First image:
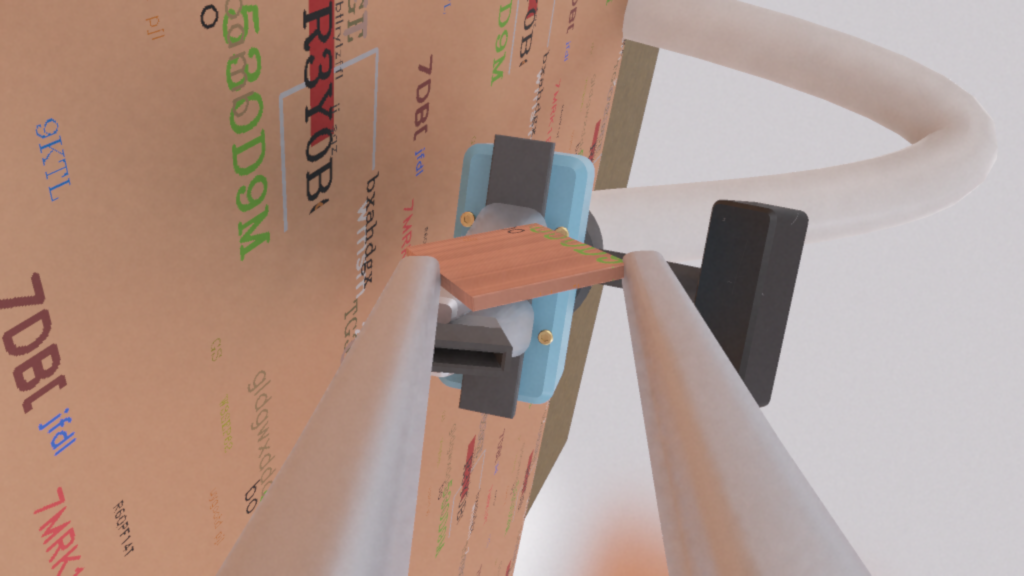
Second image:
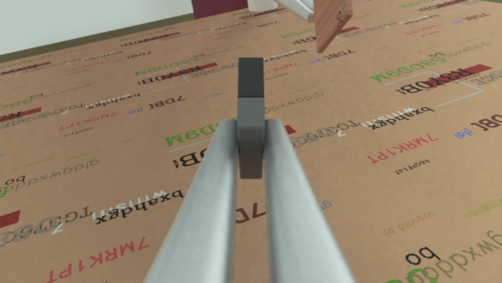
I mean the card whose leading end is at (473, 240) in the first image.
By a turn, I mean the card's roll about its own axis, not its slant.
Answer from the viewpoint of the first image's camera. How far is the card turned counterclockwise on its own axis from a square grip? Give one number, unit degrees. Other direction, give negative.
+4
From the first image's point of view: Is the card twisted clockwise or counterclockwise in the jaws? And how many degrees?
4° counterclockwise
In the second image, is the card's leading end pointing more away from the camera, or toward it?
Toward
